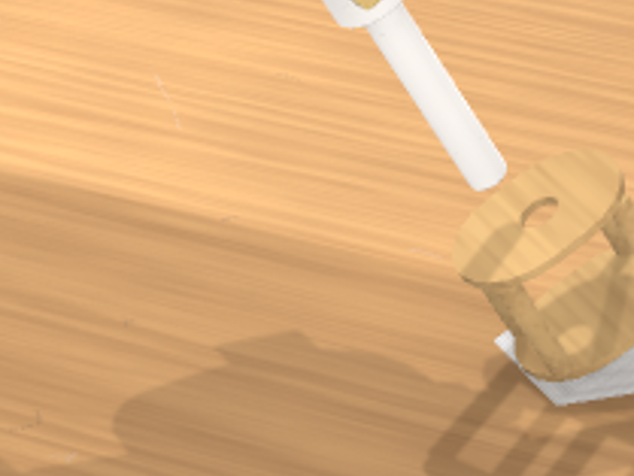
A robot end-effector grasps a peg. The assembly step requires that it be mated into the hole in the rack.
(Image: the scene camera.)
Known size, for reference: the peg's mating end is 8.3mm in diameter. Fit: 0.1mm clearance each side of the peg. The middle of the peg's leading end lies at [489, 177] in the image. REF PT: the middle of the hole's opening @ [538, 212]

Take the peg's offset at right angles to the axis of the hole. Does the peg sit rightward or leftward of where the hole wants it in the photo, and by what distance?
Leftward, 4.4 mm

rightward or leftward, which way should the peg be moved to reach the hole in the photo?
rightward

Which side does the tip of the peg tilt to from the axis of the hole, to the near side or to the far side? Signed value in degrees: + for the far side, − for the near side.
0

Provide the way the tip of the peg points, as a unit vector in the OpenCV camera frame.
[0.48, 0.69, 0.54]

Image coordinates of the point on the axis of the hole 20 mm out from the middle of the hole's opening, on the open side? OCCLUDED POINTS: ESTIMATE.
[492, 139]

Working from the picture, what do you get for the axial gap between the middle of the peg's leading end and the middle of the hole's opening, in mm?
12.0

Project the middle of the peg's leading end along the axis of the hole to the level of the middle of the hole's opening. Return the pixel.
[517, 220]

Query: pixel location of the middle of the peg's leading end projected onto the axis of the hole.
[511, 169]

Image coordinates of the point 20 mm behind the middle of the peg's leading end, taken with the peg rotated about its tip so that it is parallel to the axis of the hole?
[441, 102]

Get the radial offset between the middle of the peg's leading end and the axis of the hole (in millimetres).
4.7

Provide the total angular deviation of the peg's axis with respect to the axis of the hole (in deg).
0
